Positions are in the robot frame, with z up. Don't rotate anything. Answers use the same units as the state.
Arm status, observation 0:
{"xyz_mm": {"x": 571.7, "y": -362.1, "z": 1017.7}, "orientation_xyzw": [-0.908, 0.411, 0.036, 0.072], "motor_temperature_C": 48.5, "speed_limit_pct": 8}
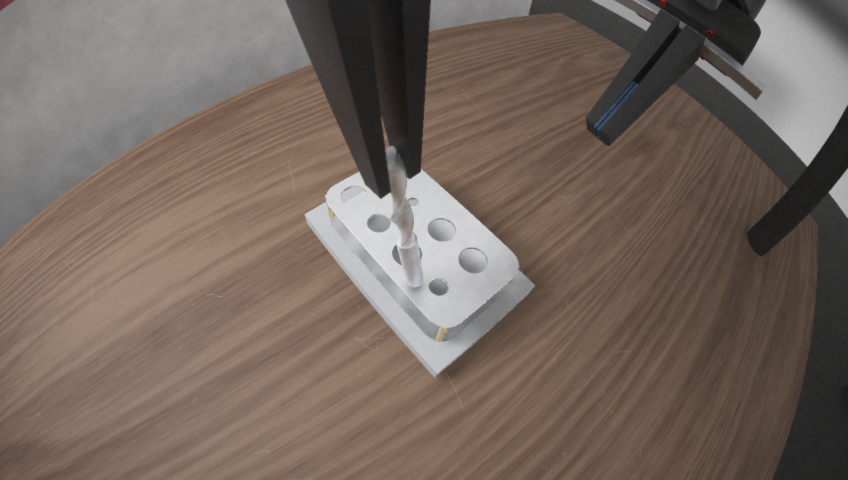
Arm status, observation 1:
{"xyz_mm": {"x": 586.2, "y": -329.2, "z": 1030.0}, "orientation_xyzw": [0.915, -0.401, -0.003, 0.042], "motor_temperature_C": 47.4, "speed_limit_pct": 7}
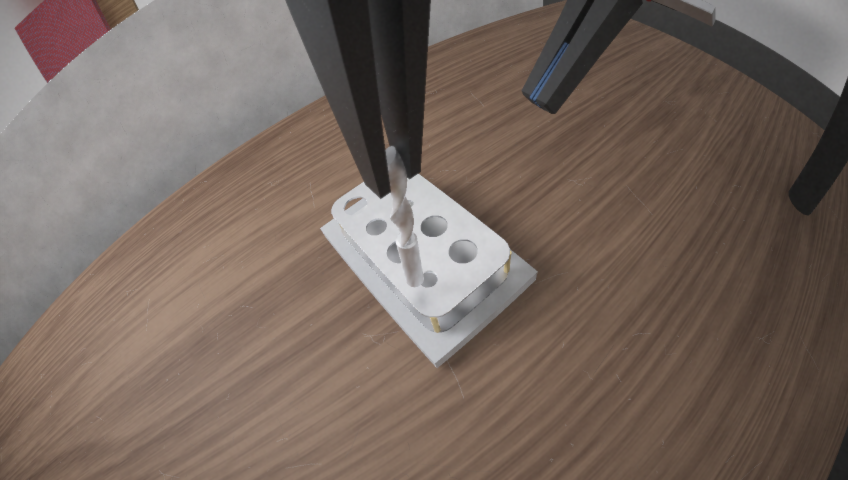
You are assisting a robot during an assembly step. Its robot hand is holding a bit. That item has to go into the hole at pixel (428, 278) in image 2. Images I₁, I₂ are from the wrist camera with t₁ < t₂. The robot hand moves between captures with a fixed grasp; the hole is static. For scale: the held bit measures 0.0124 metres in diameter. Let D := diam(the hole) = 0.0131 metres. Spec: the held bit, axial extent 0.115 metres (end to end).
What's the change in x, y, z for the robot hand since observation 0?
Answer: {"x": 14.5, "y": 32.9, "z": 12.3}
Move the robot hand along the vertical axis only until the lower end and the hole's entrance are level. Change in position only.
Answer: {"x": 0.0, "y": 0.0, "z": -13.8}
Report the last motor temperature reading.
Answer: 47.4 C
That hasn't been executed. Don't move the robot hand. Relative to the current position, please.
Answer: {"x": 0.0, "y": 0.0, "z": 0.0}
